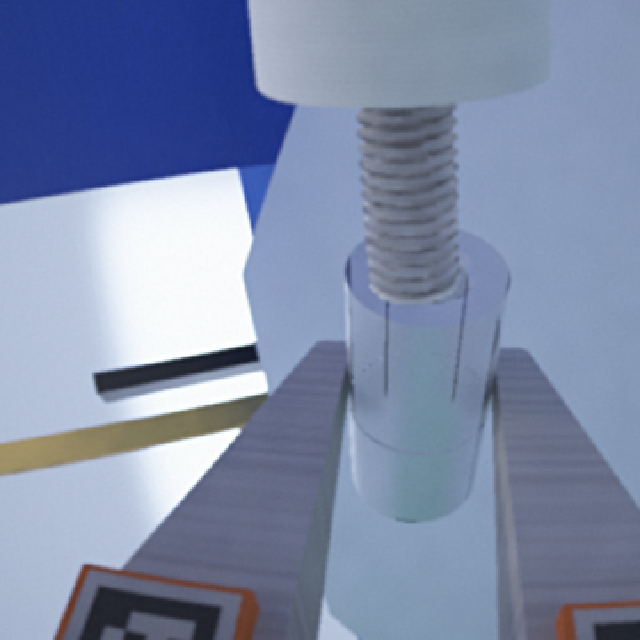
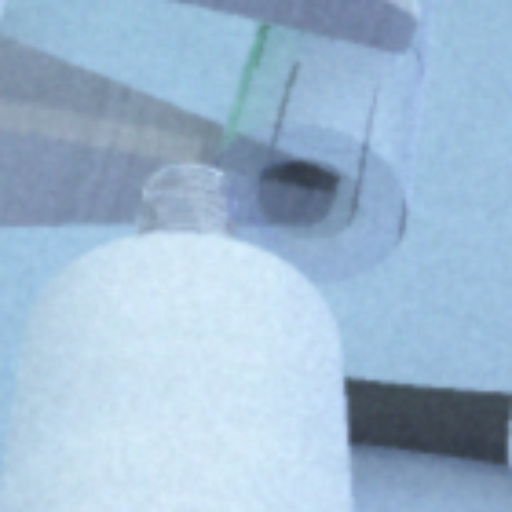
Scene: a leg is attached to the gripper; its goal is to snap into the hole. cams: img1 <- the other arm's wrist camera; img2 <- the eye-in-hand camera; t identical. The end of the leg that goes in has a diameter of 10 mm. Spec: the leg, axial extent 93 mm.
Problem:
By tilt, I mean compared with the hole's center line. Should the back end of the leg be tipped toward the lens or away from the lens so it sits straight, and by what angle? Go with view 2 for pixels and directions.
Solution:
Away from the lens, 4°
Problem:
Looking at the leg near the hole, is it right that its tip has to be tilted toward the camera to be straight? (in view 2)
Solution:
Yes
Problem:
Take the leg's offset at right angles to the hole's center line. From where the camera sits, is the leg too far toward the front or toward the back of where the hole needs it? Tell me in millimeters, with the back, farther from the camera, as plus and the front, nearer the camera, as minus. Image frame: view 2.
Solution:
-2.8 mm
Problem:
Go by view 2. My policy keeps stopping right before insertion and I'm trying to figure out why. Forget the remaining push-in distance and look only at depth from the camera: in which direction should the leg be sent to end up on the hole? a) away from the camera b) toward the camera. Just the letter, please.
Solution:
a
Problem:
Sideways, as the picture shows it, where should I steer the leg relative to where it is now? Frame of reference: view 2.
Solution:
Further right
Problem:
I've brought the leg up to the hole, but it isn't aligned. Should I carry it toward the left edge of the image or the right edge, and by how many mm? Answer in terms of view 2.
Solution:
The right edge, 11.7 mm
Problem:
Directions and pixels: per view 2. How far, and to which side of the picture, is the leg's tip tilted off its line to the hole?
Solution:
10° to the left
